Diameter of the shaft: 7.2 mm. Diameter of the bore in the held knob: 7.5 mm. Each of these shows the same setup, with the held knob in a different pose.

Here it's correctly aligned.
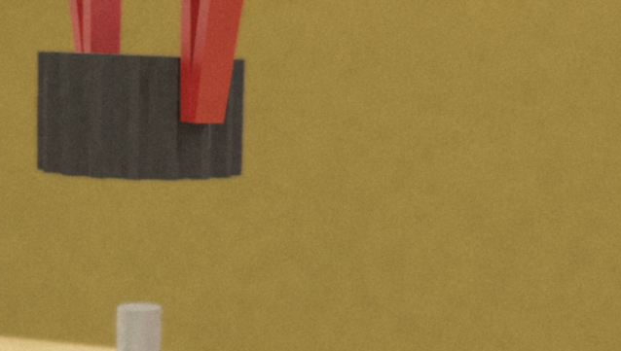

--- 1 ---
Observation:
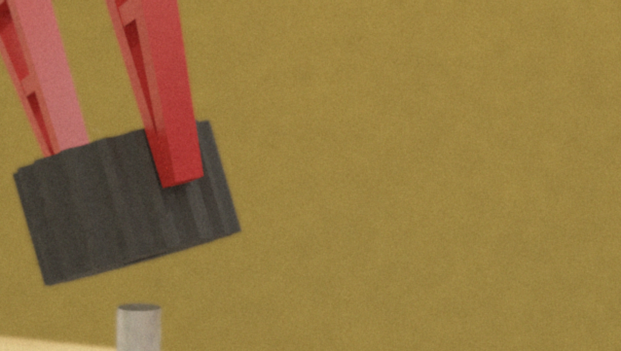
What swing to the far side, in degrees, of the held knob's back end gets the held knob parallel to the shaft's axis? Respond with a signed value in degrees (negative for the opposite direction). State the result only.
-11
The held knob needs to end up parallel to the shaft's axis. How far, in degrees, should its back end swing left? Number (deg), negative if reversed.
-17
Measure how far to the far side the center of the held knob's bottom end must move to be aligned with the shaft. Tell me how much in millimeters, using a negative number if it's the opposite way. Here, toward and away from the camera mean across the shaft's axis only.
2
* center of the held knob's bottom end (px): (144, 258)
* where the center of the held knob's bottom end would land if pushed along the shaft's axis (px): (144, 308)

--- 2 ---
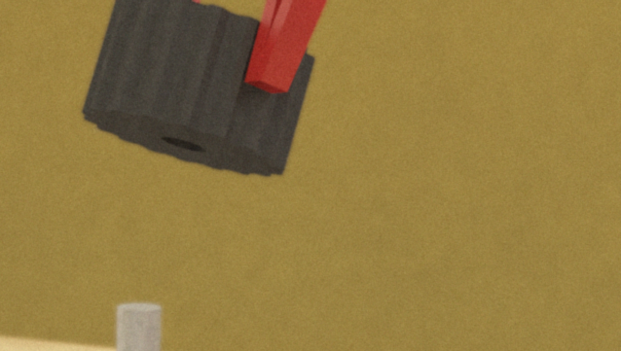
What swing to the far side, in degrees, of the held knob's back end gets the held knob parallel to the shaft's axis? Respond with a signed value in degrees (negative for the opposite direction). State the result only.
-14
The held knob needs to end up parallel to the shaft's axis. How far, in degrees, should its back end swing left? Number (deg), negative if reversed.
15
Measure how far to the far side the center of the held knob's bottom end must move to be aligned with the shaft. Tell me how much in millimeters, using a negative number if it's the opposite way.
8
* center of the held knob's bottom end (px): (183, 144)
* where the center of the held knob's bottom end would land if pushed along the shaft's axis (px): (180, 316)

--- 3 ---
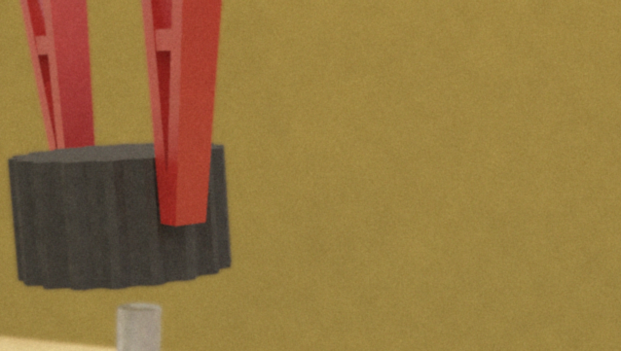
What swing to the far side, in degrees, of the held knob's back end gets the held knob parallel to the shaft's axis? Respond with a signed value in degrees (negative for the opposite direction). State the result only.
0
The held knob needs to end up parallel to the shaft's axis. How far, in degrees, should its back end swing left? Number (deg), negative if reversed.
-5
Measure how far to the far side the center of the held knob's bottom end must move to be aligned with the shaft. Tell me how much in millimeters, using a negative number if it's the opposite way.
11
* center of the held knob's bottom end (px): (126, 270)
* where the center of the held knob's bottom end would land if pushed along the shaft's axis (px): (125, 319)

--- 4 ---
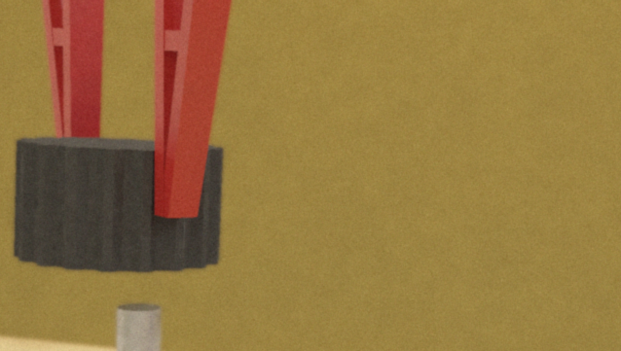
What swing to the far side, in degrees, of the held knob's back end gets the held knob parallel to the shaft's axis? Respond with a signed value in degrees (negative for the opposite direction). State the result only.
-1
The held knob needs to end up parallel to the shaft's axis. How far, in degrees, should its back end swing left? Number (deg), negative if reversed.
1
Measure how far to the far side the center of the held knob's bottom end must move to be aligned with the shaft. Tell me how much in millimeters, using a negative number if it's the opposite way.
1
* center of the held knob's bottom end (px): (118, 257)
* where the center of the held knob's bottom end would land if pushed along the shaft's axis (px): (117, 307)

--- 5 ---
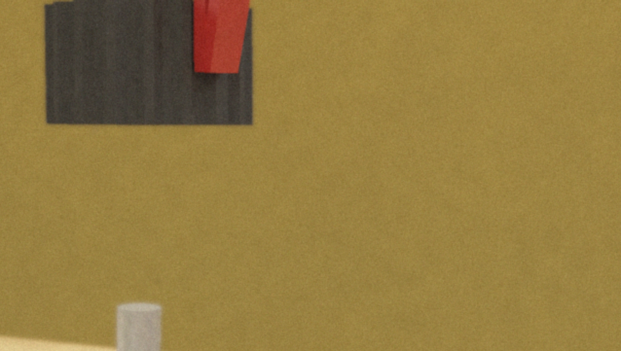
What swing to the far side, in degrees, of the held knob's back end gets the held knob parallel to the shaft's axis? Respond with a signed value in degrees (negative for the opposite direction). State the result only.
-4
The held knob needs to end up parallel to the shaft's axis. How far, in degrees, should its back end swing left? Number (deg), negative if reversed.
-1
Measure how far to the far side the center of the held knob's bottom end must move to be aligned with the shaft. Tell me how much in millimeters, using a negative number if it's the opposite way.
1
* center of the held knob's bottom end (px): (150, 124)
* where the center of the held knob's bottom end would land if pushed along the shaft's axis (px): (147, 308)

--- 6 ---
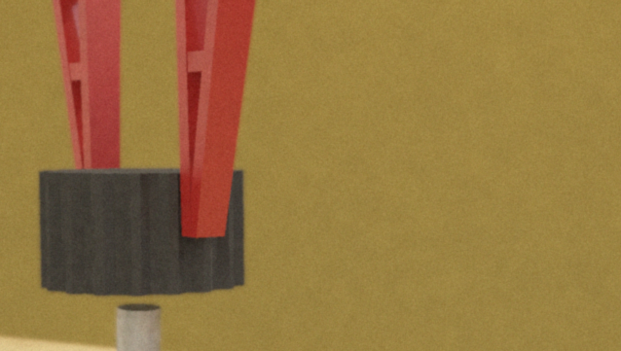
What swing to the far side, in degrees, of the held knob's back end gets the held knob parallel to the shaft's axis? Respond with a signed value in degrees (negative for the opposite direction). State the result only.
-3
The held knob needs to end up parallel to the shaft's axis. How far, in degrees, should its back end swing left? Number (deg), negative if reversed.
-2
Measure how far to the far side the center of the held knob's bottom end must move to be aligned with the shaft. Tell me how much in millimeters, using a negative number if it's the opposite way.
1
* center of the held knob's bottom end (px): (144, 284)
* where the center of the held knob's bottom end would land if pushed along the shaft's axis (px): (144, 308)

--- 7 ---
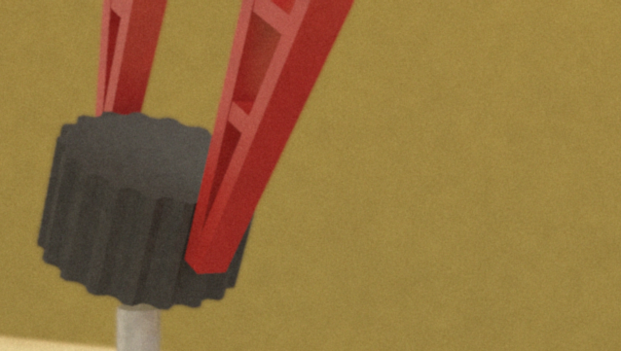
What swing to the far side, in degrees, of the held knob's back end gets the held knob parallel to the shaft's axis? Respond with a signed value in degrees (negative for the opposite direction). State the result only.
19
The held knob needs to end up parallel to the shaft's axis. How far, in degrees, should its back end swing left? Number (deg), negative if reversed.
10
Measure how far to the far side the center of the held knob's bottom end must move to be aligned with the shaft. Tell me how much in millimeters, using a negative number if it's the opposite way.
0
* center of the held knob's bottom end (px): (139, 257)
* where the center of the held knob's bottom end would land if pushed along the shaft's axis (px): (138, 307)
